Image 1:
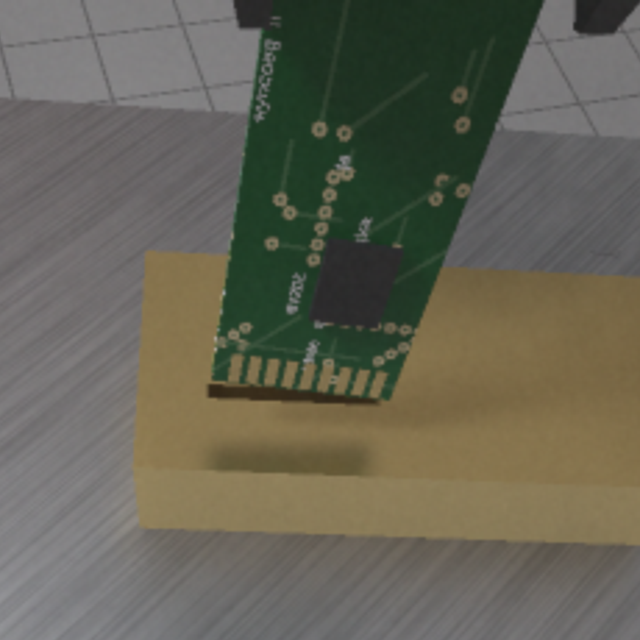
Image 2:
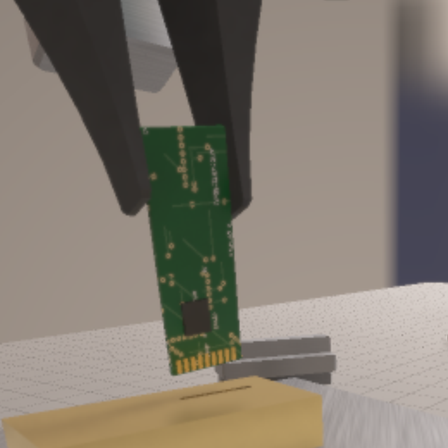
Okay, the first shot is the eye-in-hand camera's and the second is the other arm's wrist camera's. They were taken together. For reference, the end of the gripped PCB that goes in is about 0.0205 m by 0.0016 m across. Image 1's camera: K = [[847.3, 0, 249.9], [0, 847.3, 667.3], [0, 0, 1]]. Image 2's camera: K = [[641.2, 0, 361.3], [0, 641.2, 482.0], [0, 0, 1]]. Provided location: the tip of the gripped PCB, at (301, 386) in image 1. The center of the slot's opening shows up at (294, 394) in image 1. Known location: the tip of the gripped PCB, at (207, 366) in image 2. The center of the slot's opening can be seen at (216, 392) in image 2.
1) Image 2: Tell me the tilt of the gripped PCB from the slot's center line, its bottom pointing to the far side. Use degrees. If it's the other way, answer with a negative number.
11
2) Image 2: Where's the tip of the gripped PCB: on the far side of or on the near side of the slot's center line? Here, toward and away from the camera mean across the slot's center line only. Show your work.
Image 2: bottom at (207, 366), slot at (216, 392)
Image 1: bottom at (301, 386), slot at (294, 394)
Let g be the gap along the axis, d the offset away from image 2's camera, and s the offset to the right in image 2
s ≈ -1.8 mm
In image 2 it looks 6.9 mm out along the axis: 0.97 g + 0.22 d = 6.9
In image 1 it looks 1.0 mm out along the axis: 0.62 g - 0.74 d + 0.25 s = 1.0
Solving: g = 6.4 mm, d = 3.4 mm
=> Far side
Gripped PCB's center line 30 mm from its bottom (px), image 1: (376, 103)
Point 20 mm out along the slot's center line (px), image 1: (316, 264)
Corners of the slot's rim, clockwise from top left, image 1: (207, 383), (379, 391), (379, 405), (207, 398)
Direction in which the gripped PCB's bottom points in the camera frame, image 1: [-0.16, 0.50, 0.85]
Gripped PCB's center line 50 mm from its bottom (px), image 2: (185, 158)
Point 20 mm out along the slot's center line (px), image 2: (209, 315)
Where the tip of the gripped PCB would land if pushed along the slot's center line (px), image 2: (209, 390)
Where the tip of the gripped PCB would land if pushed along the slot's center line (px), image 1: (294, 421)
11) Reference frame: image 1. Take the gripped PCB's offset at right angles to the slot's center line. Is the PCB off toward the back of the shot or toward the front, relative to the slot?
Toward the front
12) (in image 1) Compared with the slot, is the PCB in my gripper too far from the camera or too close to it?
It's too close to the camera.
